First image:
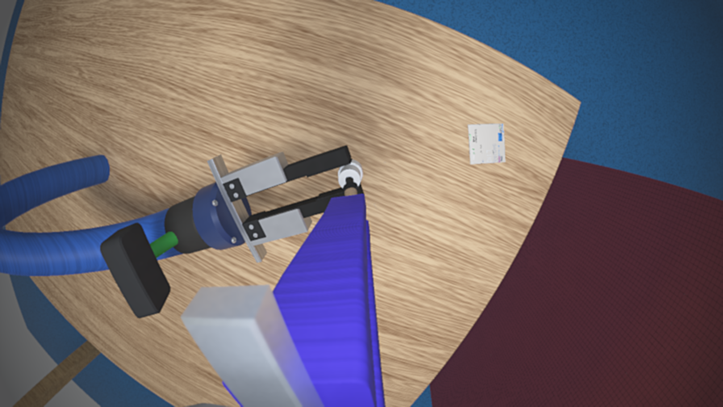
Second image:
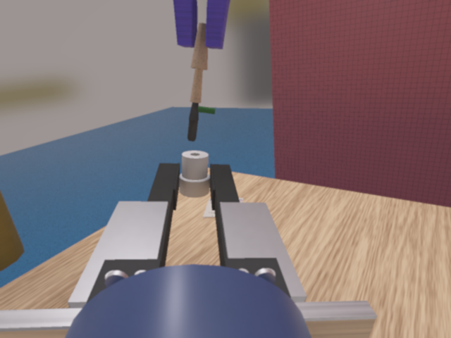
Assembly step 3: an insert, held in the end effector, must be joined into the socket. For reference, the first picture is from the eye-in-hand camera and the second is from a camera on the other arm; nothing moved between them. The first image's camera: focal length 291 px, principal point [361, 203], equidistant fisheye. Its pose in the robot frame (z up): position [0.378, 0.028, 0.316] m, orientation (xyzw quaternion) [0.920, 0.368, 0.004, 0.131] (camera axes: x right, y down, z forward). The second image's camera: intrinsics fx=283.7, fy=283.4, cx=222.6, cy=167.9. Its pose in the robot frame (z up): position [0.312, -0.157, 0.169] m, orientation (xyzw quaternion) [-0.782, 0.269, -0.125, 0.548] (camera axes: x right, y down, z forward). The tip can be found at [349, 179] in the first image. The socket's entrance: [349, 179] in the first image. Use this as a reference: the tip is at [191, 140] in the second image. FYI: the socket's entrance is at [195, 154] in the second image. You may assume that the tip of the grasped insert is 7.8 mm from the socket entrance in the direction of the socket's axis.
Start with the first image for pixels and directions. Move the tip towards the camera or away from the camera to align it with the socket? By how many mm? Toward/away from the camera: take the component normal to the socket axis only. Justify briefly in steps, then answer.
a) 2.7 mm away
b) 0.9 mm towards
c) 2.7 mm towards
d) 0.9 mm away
The first image: tip at [349, 179], socket at [349, 179]
The second image: tip at [191, 140], socket at [195, 154]
Let g be the gap along the axis, d the offset away from the first image's camera, and s the offset to the right in the first image
s ≈ 0.0 mm
In the first image it looks -0.2 mm out along the axis: 0.3 g + 0.95 d = -0.2
In the second image it looks 7.8 mm out along the axis: 0.96 g - 0.14 d + 0.25 s = 7.8
Solving: g = 7.7 mm, d = -2.7 mm
So: a
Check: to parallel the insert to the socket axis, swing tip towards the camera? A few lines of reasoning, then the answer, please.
If it were straight, the insert would be seen about 18° from end-on
It's seen about 21° from end-on
Its back end leans 21 - 18 = 3° away from the camera, so its tip points towards the camera
So: No
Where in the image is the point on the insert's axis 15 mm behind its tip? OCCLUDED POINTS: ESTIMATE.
[350, 188]
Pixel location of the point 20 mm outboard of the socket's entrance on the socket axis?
[347, 189]
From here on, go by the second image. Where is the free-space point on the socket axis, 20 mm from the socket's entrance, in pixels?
[195, 120]
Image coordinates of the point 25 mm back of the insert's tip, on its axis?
[196, 96]
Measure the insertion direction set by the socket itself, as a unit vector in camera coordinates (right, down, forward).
[-0.05, 0.94, 0.33]
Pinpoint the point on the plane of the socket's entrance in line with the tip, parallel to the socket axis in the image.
[191, 153]
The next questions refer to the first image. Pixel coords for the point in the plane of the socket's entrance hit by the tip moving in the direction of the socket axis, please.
[350, 176]
